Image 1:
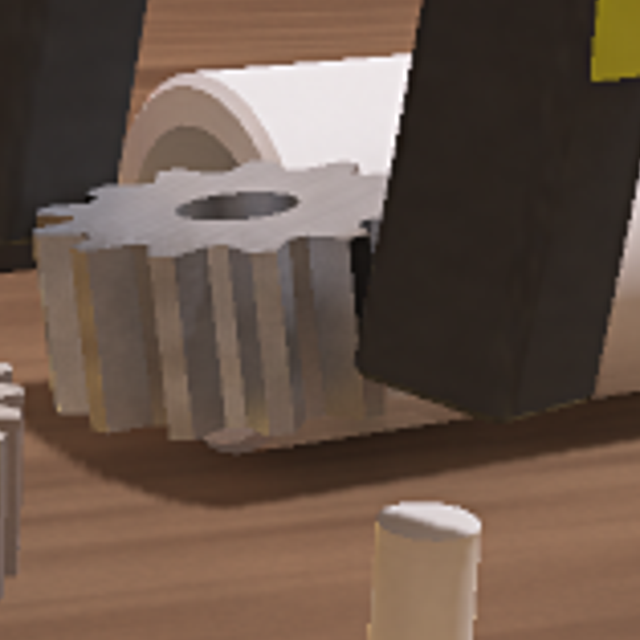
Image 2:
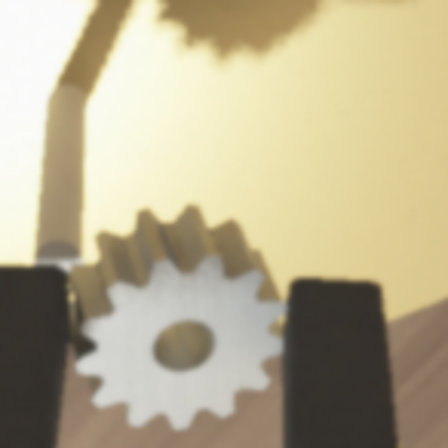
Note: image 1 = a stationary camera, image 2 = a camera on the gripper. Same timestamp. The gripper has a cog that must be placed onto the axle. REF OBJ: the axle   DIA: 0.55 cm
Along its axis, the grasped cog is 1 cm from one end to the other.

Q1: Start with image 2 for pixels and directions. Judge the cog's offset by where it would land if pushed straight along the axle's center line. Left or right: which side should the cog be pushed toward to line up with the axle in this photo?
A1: left
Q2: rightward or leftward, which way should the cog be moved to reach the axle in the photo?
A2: leftward
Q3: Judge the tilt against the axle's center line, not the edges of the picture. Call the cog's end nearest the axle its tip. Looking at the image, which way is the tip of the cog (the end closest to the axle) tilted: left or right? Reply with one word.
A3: left
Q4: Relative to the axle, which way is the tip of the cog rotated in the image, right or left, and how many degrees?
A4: Left, 9 degrees
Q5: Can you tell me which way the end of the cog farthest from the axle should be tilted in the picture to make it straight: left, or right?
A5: Left
